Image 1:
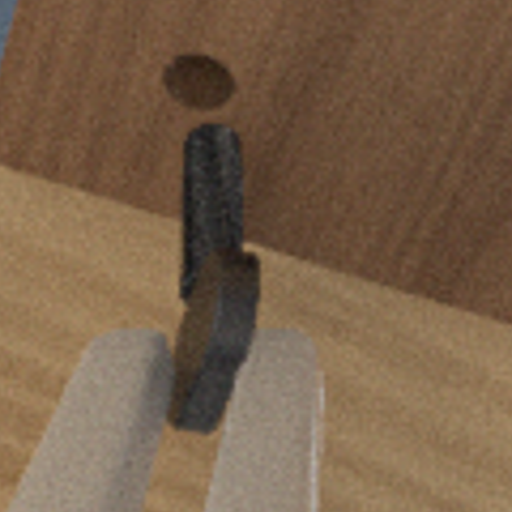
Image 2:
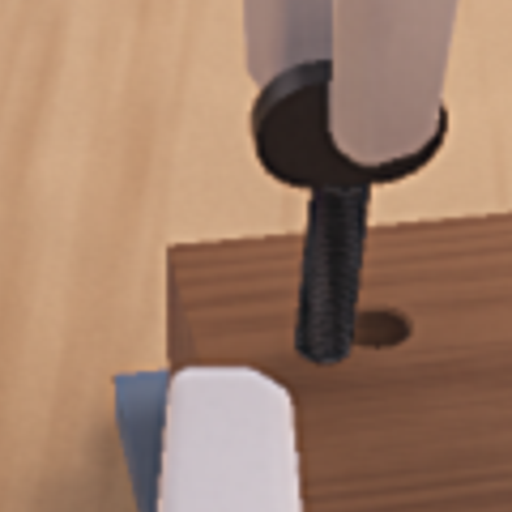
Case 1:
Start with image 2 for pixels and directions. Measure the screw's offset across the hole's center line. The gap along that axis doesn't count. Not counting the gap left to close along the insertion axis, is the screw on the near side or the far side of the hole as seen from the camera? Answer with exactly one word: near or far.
near
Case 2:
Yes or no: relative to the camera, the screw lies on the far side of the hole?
No
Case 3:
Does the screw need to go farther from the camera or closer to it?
Farther from the camera, by 3.9 mm.
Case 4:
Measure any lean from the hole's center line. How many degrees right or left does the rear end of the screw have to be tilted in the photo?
4° left.
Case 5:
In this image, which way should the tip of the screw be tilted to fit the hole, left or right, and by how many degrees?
Right, 4 degrees
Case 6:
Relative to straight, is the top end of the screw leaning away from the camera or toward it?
It leans 8 degrees toward the camera.
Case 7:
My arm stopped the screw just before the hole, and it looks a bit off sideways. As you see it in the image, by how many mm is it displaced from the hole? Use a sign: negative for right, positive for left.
+4.3 mm
